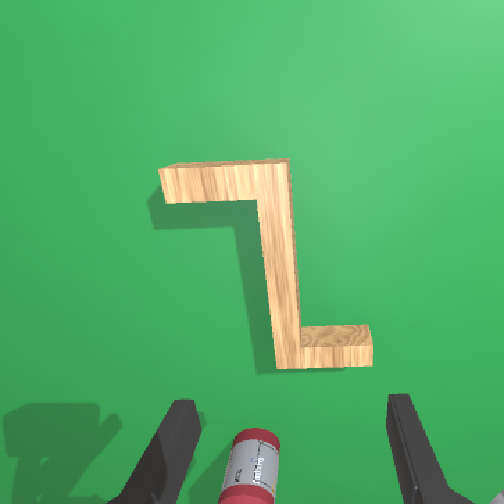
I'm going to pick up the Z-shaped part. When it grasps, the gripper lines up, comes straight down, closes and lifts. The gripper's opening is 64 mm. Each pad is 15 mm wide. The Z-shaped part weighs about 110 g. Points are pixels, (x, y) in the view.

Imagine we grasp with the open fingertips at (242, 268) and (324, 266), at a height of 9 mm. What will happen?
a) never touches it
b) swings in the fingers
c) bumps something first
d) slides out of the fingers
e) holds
e
